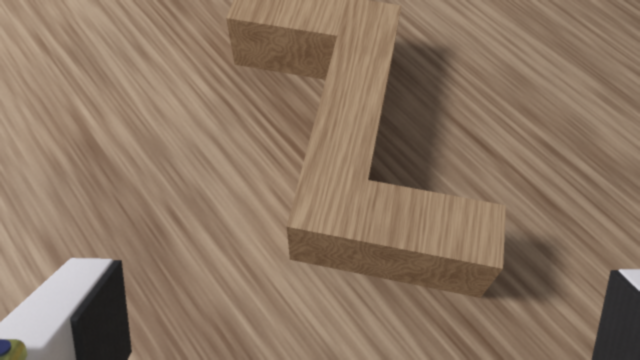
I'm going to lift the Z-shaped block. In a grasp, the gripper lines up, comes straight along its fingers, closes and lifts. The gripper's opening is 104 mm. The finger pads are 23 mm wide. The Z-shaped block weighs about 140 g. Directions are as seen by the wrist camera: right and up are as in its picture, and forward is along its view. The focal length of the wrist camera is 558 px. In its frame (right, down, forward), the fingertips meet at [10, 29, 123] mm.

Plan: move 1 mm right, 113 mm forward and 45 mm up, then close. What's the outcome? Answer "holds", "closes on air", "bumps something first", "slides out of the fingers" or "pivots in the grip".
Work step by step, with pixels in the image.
Open fingertips: [222, 138] and [468, 143]
Their height above the table: 37 mm
Way in: clear.
The fingers overlap it by 8 mm from their tips.
Width at the pads: 29 mm
Once gripped, the pads press on it about 15° from head-on.
Weight: about 140 g
Center of mass: [349, 124]
The pads can hold that.
Answer: holds
